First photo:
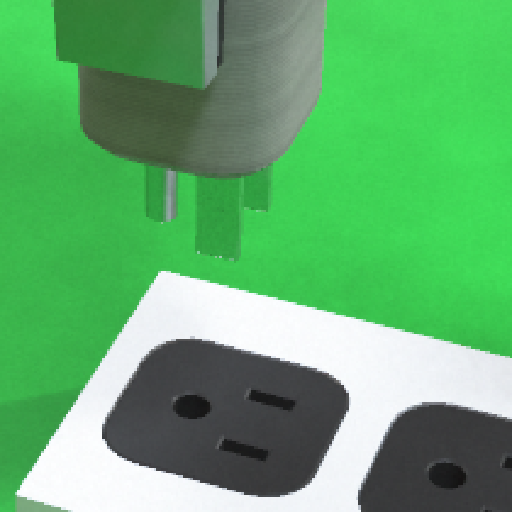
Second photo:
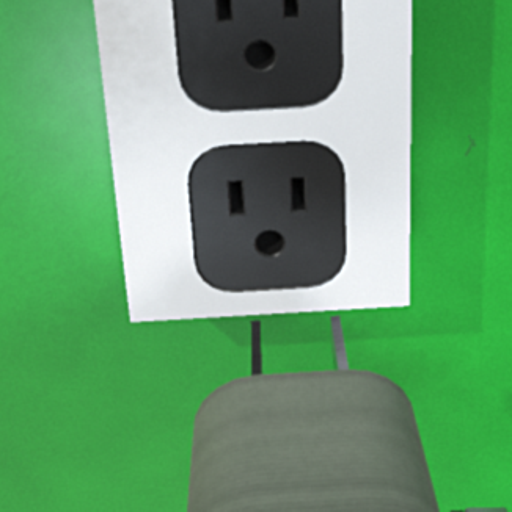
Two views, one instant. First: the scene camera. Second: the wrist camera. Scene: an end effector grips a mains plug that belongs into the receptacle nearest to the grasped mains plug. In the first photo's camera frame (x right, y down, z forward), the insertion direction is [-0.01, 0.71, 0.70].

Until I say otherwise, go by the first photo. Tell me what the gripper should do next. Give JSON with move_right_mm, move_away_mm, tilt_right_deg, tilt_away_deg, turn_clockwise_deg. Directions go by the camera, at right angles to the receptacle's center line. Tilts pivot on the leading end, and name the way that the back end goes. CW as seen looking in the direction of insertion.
{"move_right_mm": 5.3, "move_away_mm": 1.8, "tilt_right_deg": 1, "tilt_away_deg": -1, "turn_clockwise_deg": 0}
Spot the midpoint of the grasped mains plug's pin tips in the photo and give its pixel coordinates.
[200, 223]
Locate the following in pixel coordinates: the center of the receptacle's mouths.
[226, 414]
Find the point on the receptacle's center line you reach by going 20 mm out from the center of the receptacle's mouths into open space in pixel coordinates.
[232, 313]
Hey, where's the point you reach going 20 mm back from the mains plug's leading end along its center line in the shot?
[201, 102]
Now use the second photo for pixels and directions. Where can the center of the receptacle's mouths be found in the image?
[268, 218]
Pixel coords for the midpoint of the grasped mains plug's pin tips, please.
[296, 358]
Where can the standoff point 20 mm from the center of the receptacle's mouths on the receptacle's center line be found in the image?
[271, 274]
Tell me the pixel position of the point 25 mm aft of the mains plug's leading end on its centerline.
[308, 488]
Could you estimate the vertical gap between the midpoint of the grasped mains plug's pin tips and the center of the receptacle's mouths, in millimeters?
37.4 mm
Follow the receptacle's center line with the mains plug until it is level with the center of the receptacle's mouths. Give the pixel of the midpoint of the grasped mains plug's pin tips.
[285, 236]
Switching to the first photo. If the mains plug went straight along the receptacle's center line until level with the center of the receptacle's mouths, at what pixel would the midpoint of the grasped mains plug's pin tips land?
[192, 420]
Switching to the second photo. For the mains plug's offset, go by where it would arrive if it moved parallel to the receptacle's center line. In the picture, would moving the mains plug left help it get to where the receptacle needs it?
Yes
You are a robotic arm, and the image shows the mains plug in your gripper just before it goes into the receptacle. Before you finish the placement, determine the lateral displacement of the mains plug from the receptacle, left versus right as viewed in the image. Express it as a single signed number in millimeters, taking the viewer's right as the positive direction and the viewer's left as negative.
+3.3 mm
